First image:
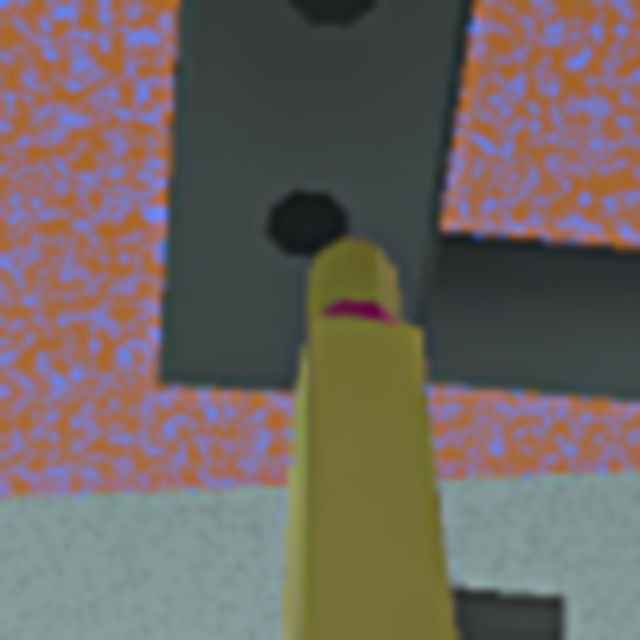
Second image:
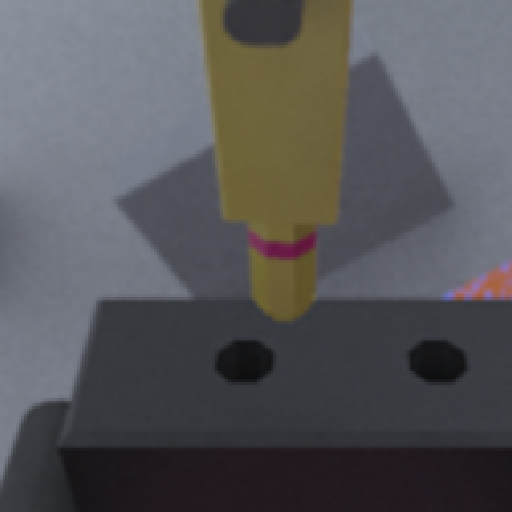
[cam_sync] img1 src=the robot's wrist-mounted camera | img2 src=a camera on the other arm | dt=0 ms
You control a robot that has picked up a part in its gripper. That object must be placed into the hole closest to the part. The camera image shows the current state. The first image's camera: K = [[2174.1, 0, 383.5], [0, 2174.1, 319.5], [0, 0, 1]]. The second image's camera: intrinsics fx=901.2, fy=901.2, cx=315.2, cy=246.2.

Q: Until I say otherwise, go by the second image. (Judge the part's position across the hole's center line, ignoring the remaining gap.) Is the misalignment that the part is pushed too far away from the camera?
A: No
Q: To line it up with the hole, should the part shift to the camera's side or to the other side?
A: the other side
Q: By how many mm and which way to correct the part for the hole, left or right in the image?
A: 4.3 mm left
